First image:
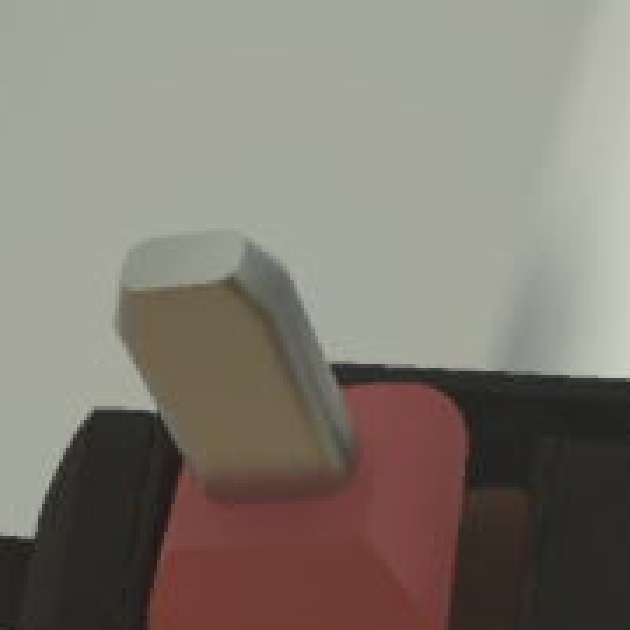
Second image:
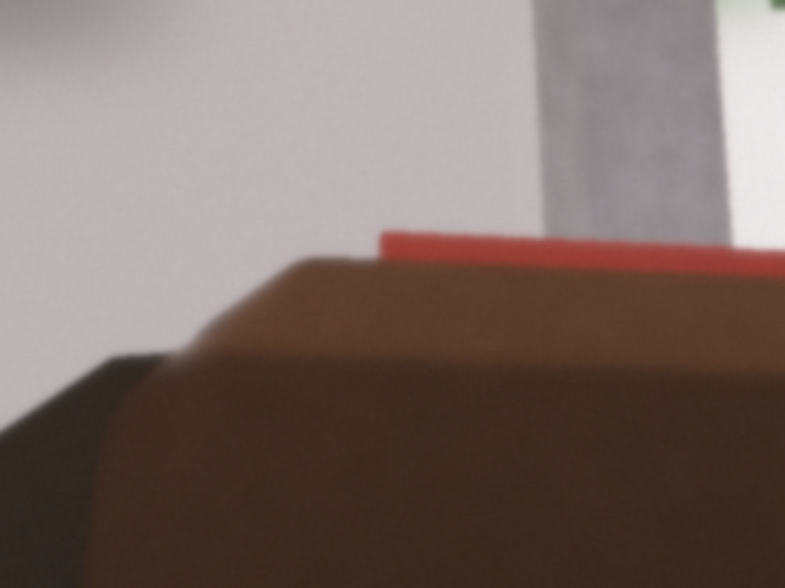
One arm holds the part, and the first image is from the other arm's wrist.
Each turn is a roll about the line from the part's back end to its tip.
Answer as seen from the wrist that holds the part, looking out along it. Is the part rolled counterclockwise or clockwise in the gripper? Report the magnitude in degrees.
clockwise, 7°

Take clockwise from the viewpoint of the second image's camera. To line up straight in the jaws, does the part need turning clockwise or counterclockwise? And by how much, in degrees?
counterclockwise, 7°
